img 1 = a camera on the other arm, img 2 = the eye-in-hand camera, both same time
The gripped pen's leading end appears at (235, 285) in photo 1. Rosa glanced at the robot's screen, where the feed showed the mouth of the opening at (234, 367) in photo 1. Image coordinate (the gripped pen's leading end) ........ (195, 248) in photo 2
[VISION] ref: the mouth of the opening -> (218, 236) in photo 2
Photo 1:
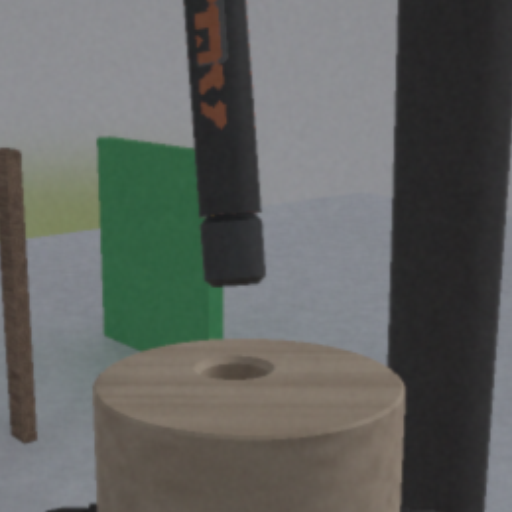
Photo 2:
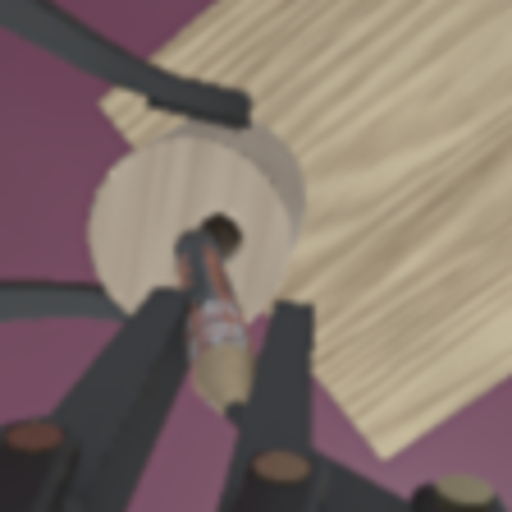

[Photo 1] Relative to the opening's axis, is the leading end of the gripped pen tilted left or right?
Right
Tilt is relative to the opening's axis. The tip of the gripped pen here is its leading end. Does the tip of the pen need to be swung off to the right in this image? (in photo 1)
No.
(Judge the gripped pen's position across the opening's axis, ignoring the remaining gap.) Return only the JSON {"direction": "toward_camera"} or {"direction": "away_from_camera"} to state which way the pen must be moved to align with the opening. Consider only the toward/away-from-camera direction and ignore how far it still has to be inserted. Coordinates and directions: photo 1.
{"direction": "away_from_camera"}
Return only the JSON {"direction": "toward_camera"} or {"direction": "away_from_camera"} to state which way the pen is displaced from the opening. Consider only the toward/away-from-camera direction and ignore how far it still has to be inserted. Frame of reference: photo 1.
{"direction": "toward_camera"}
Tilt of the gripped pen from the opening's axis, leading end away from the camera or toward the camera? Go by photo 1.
Toward
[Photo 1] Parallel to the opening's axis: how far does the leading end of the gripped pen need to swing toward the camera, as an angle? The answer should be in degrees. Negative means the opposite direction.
-11.9
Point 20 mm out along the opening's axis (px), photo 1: (234, 220)
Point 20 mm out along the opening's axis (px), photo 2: (201, 260)
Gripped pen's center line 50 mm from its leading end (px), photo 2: (212, 317)
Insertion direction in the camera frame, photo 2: [0.08, -0.25, 0.97]
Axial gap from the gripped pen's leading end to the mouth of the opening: 12 mm
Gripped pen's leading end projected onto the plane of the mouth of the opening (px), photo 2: (206, 235)
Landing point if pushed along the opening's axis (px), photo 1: (235, 372)
